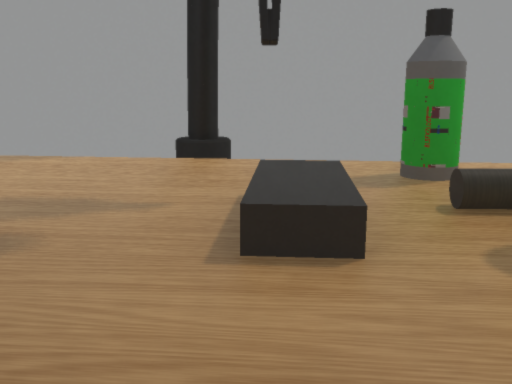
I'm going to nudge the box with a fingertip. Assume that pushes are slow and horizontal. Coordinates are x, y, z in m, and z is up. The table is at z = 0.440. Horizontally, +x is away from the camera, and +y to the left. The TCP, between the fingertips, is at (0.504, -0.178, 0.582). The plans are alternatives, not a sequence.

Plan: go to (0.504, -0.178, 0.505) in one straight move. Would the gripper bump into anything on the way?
No.

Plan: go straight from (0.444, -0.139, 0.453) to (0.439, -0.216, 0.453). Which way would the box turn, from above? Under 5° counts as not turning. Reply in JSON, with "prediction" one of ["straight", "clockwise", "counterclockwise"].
{"prediction": "clockwise"}

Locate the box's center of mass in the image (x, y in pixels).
(300, 197)

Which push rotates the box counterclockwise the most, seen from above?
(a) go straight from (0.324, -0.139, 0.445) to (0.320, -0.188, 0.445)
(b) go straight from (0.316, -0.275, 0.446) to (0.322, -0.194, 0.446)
(a)

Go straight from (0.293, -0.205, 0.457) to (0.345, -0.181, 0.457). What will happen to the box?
It slides, and turns clockwise by about 10° (seen from above).

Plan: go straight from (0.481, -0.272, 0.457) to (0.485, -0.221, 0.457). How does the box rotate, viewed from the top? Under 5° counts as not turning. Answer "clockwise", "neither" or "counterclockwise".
counterclockwise

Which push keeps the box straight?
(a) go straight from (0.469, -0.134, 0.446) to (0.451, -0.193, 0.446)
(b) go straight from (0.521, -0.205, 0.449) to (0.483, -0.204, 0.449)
(b)

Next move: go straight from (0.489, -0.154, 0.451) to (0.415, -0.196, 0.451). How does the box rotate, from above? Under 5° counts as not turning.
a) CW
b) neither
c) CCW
a

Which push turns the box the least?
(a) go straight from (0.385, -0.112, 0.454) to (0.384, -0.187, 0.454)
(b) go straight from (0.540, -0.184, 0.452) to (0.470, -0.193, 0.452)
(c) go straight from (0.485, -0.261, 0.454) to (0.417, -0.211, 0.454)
(b)

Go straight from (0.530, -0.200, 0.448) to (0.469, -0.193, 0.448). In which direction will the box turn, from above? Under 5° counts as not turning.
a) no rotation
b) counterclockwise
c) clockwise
a

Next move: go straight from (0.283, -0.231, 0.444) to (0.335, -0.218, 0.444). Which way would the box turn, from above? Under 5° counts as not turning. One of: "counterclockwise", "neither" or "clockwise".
neither
